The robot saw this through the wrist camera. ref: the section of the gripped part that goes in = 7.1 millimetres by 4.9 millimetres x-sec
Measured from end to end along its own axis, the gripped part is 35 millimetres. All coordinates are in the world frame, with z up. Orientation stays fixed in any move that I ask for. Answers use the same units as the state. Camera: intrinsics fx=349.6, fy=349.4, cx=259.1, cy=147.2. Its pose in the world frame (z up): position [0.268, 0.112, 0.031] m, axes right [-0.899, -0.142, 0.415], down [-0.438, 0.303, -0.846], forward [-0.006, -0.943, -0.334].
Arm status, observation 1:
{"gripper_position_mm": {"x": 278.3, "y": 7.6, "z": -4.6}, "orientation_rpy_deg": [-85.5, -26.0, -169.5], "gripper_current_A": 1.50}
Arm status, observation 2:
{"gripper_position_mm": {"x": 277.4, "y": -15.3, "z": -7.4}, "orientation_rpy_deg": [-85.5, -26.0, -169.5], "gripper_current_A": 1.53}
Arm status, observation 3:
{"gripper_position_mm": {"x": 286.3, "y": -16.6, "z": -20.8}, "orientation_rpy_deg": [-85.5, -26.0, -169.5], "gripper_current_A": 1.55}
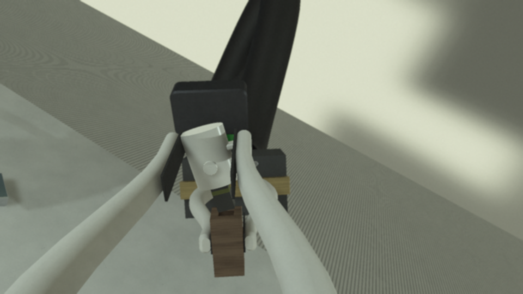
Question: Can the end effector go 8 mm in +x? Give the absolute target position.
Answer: {"x": 294.3, "y": -16.6, "z": -20.8}

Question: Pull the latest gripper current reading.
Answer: 1.55 A

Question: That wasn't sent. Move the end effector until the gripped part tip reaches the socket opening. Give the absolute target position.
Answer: {"x": 285.7, "y": -34.8, "z": -34.1}
